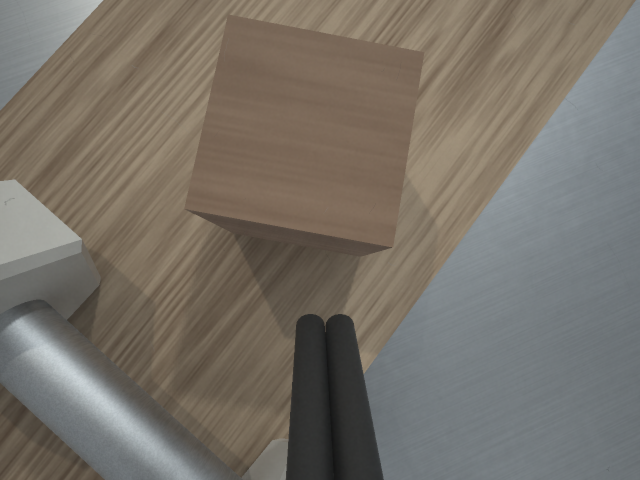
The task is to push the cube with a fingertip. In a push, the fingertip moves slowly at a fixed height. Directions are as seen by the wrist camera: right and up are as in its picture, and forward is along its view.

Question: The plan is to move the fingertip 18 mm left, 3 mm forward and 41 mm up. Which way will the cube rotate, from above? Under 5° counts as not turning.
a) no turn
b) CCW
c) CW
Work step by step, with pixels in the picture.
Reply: The push goes from (324, 337) to (264, 197).
In the picture, it goes mostly up.
The center of mass is at (308, 161). Projected to the push's height, it's at (308, 135).
The push's line passes left of the center of mass.
Pushing up, left of the center of mass, turns it clockwise.
Answer: c
